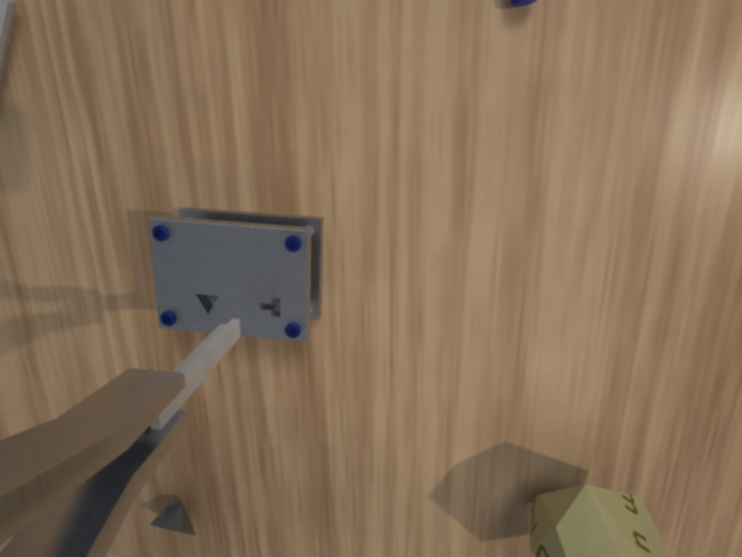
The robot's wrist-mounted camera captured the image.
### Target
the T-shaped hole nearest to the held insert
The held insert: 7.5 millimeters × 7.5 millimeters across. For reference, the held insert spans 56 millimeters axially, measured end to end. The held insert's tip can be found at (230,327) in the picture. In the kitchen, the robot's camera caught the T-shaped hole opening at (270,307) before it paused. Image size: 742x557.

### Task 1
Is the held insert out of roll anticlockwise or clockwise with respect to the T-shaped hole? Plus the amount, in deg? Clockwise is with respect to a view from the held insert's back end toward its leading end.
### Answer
0°
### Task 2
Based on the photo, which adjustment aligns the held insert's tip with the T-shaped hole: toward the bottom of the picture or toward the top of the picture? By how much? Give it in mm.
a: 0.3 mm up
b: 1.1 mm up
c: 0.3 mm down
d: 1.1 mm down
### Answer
b
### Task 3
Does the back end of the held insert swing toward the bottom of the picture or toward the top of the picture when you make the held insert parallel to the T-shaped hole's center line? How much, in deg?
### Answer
1° up
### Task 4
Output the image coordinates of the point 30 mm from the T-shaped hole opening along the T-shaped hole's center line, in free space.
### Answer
(243,337)
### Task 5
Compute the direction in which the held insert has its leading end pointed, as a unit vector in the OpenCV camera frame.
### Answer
[0.10, -0.32, 0.94]
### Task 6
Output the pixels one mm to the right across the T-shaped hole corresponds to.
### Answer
2.3
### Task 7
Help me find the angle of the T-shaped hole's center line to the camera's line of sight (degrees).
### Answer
28
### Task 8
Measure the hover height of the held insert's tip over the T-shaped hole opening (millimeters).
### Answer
19.1
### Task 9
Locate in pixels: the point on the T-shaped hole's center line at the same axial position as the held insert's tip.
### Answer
(253,325)
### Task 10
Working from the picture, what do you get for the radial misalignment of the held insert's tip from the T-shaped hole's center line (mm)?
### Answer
9.3
